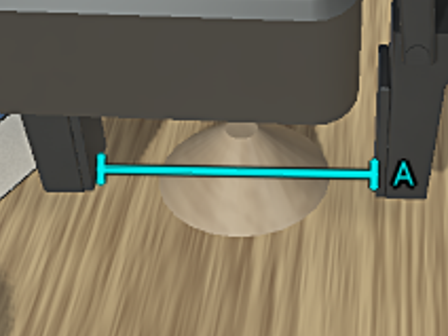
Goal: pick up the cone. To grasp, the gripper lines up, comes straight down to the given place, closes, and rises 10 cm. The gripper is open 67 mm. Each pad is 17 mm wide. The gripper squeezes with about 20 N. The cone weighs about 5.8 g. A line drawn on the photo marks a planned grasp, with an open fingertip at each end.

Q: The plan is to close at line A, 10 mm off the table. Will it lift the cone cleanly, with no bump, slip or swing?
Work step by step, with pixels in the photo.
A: Open fingertips: [100, 169] and [374, 174]
Way in: clear.
The fingers overlap it by 6 mm from their tips.
They meet a corner or a slope.
That's too steep for friction to hold.
Answer: No
